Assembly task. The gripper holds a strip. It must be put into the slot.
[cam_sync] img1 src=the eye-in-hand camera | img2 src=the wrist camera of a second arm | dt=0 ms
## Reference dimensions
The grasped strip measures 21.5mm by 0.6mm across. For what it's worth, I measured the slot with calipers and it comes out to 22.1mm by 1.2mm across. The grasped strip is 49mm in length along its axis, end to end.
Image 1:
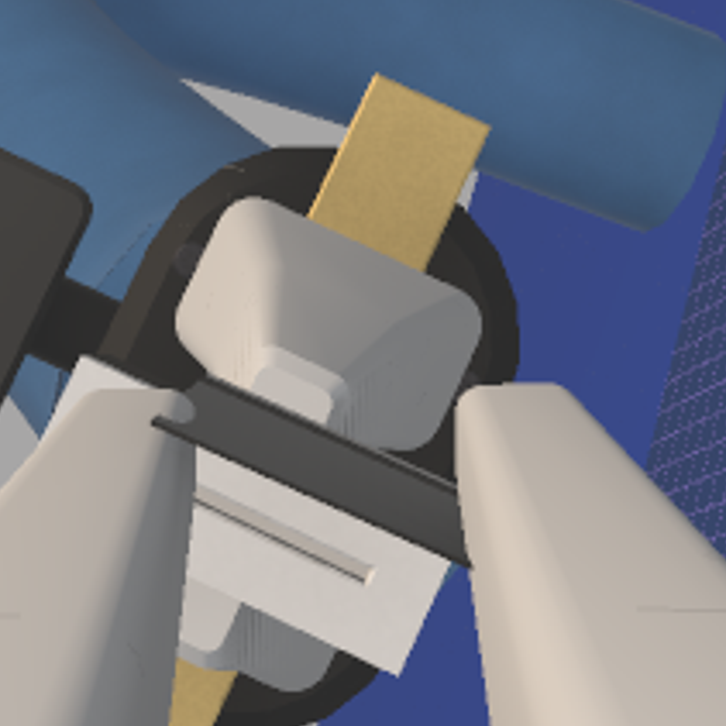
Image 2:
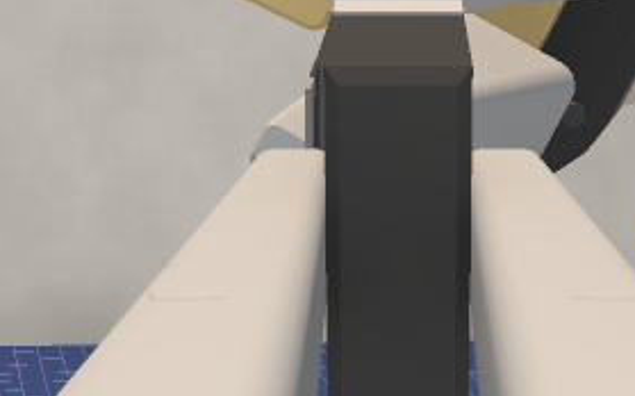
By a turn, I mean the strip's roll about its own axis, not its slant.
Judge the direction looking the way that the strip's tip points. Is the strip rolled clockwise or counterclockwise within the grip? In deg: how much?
Clockwise, 25 degrees
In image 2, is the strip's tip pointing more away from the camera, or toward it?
Toward
